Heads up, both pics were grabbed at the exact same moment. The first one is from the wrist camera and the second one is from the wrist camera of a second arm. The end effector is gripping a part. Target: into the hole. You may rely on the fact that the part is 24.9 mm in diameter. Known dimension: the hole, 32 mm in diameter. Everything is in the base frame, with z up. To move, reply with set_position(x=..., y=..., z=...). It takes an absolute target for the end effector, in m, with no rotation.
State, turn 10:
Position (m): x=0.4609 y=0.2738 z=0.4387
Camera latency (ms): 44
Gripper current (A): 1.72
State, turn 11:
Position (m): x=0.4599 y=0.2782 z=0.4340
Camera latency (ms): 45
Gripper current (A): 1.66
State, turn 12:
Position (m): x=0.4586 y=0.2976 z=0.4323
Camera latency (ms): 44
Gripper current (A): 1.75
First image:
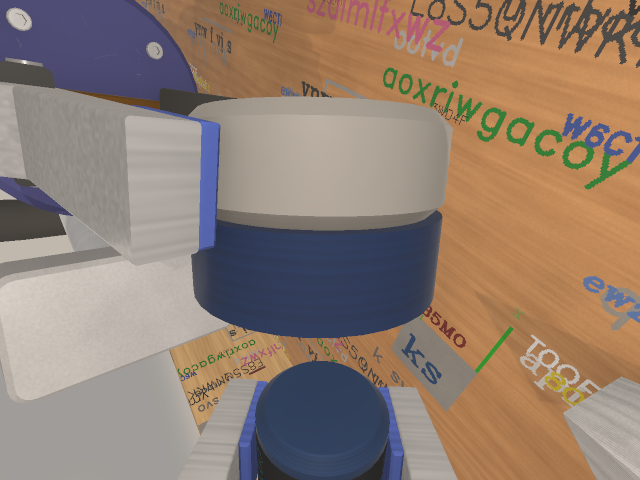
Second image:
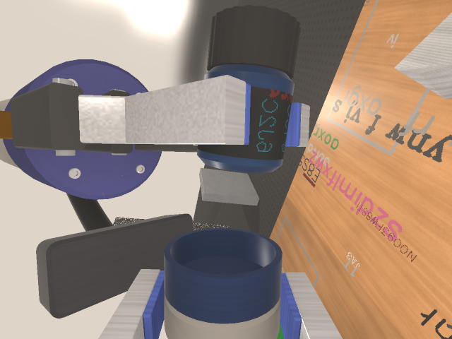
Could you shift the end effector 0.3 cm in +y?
set_position(x=0.4586, y=0.3006, z=0.4323)
